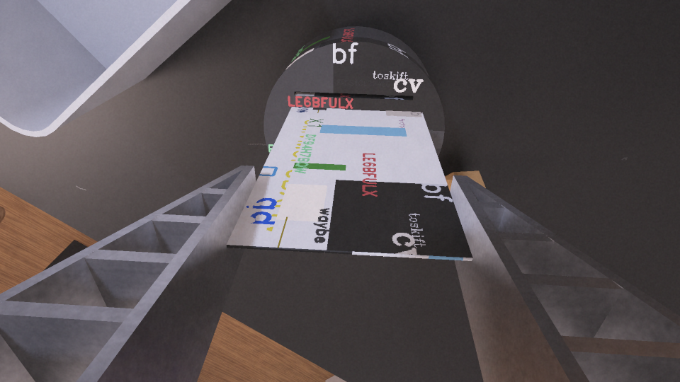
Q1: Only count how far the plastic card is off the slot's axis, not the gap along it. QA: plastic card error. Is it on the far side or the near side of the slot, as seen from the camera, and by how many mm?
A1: Near side, 1 mm
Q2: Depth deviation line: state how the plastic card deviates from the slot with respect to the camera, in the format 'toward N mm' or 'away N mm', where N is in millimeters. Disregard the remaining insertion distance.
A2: toward 1 mm
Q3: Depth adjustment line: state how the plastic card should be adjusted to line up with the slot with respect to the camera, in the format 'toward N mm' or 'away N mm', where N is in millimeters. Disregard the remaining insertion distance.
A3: away 1 mm
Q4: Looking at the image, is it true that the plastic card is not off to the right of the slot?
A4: No
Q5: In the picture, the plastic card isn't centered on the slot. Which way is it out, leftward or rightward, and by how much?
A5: Rightward, 2 mm
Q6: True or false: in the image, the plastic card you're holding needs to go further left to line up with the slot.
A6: True
